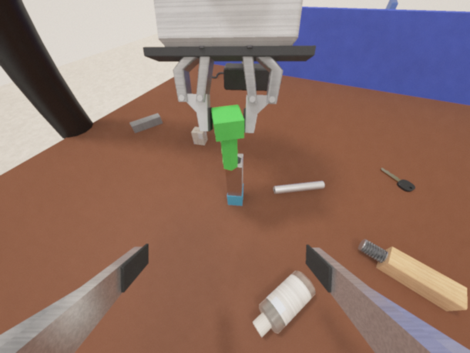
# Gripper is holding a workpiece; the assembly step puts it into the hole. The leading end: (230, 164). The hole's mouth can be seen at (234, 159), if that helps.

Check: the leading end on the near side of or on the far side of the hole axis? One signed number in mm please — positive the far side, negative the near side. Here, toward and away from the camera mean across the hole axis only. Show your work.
Leading end at (230, 164), hole at (234, 159)
Gap along the axis ≈ 7.8 mm
Pushed straight in, it lands at (230, 169)
Its miss has a component of 9.6 px to the near side
Scale that way ≈ 0.63 px/mm
Offset = 9.6 / 0.63 = 15.2 mm
Answer: -15.2
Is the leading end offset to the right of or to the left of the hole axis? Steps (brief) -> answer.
Leading end at (230, 164), hole at (234, 159)
Gap along the axis ≈ 7.8 mm
Pushed straight in, it lands at (230, 169)
Its miss has a component of 4.2 px left
Scale that way ≈ 0.87 px/mm
Offset = 4.2 / 0.87 = 4.8 mm
Answer: Left
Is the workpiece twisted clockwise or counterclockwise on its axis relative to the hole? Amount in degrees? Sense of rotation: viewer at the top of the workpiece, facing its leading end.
16° counterclockwise
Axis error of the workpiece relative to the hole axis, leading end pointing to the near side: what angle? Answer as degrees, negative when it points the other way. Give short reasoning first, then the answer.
Leading end at (230, 164)
50 mm back along its center line: (227, 125)
If it were straight, that would be at (227, 125)
The difference has a component of 0.0 px to the far side
At about 0.66 px/mm, that's 0.0 / 0.66 = 0.0 mm
Its top leans asin(0.0 / 50) = 0° that way
Answer: 0
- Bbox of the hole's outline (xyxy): [227, 154, 241, 164]
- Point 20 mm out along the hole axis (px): (233, 146)
